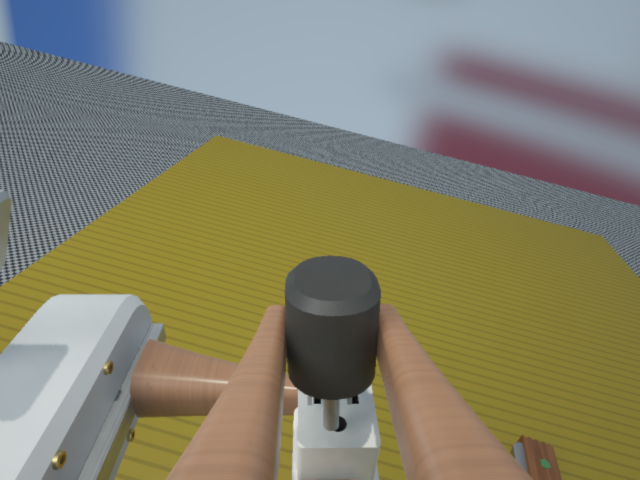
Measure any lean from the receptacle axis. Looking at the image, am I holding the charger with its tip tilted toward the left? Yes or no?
No
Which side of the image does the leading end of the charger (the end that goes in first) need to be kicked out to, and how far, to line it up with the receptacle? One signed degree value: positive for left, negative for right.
3°
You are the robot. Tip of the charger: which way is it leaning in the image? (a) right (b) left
a
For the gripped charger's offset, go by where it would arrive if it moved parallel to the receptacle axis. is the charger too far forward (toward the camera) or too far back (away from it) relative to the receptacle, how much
too far forward, 4.4 mm
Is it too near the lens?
Yes
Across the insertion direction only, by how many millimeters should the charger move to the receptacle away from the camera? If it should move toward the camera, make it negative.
+4.4 mm
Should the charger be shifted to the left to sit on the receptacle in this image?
No
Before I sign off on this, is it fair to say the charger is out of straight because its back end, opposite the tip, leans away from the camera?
Yes
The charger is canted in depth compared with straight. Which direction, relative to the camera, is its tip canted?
Toward the camera
